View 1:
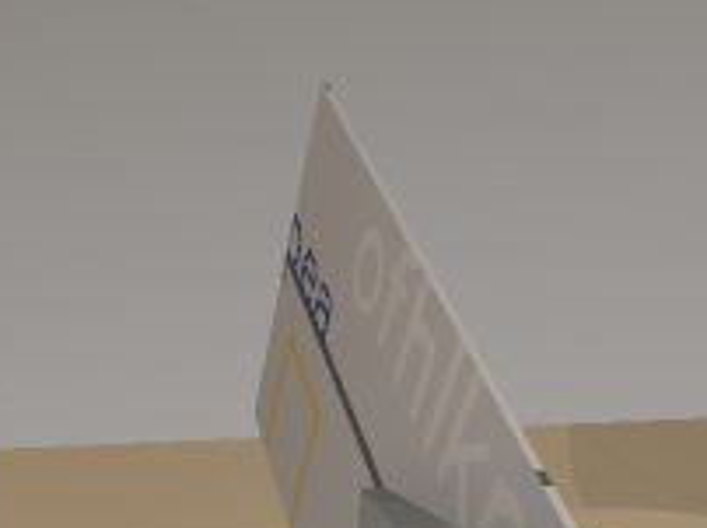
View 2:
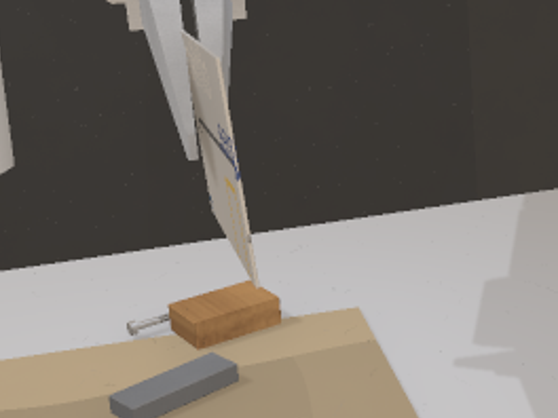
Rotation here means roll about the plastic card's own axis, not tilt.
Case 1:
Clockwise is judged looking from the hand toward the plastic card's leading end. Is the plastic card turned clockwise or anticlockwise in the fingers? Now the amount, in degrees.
3 degrees clockwise

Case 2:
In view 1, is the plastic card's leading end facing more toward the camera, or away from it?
Away

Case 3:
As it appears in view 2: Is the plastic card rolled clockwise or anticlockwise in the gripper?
Anticlockwise
